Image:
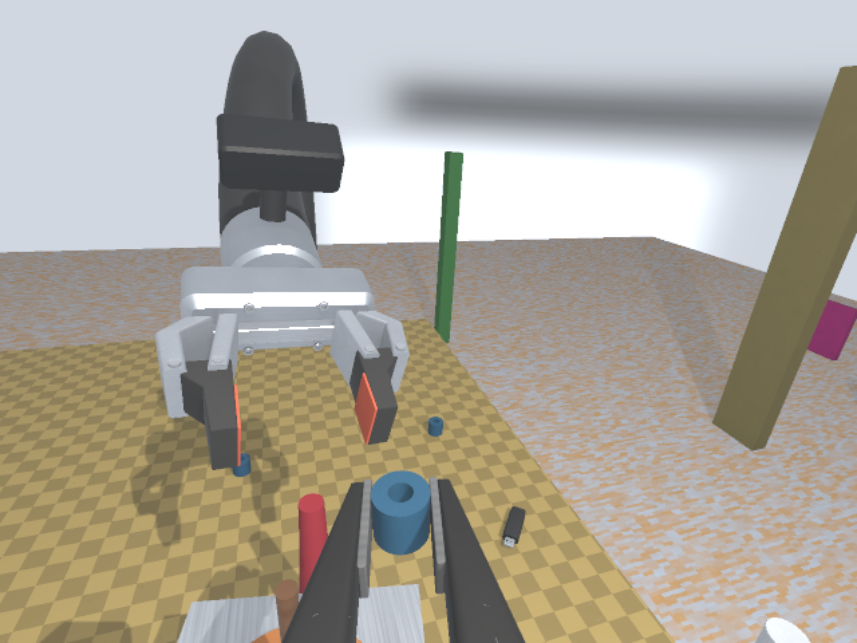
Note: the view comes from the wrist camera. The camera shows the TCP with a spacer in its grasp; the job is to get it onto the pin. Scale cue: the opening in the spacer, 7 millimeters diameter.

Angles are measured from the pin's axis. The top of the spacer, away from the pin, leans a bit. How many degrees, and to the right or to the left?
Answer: 2.8° to the left
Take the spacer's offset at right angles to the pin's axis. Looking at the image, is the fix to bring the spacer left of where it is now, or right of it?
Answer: The fix is to bring it left.
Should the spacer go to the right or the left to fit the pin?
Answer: It should go to the left.
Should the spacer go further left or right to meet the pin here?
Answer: left
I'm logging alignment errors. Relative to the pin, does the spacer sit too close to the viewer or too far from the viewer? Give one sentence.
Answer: It sits too far from the viewer.
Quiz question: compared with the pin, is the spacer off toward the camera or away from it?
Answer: Away from it
